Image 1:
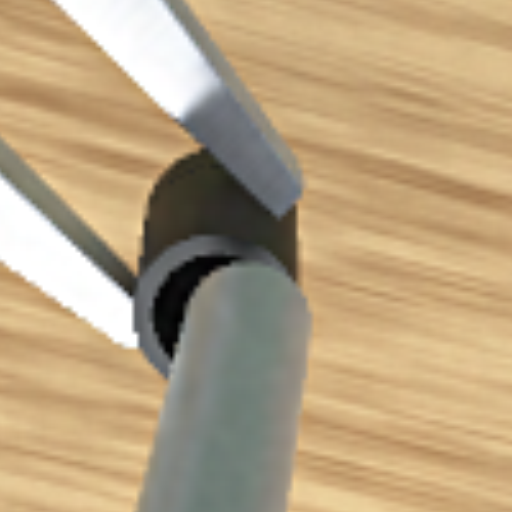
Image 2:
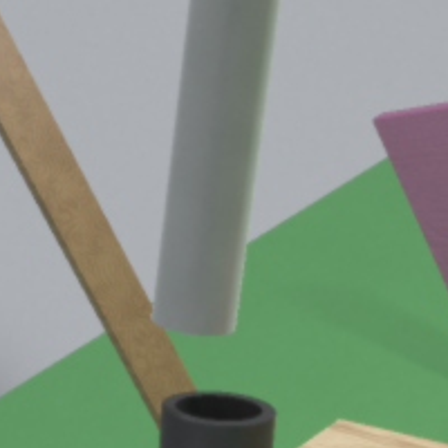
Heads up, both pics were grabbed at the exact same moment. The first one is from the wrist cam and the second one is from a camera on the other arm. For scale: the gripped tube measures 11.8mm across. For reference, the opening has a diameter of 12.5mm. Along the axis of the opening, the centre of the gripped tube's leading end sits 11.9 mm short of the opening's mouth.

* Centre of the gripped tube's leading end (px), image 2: (193, 323)
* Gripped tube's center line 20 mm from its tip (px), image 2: (211, 181)

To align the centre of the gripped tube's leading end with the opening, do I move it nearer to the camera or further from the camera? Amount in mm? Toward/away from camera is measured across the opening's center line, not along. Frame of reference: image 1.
Further, 3 mm

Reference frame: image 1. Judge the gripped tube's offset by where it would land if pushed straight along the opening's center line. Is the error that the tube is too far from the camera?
No
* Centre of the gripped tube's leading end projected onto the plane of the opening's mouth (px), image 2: (187, 405)
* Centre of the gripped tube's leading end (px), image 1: (248, 323)
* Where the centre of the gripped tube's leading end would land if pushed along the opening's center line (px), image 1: (249, 284)
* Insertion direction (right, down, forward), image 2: [-0.08, 0.96, 0.26]
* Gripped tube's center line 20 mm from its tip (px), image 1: (233, 400)
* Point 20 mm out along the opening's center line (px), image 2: (229, 268)
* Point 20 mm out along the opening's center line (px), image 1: (213, 384)

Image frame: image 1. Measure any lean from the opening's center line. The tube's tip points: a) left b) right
b

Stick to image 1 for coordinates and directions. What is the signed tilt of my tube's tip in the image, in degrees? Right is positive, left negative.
3°
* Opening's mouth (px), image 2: (218, 407)
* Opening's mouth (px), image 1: (216, 315)
